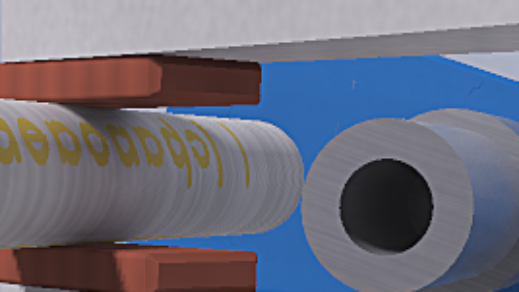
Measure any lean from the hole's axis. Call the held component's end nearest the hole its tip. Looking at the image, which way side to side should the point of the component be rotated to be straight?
Left

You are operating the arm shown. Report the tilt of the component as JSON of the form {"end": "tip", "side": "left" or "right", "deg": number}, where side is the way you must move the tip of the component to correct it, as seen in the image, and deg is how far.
{"end": "tip", "side": "left", "deg": 5}

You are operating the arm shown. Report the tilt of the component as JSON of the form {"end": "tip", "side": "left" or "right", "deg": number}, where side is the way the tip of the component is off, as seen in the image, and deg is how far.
{"end": "tip", "side": "right", "deg": 5}

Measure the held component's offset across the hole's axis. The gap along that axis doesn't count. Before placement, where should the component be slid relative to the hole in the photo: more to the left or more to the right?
It should be slid more to the right.

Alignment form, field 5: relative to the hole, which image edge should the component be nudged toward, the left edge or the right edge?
Right edge

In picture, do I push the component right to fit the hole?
Yes

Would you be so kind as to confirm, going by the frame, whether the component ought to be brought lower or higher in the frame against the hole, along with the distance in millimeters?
Lower, 2.4 mm
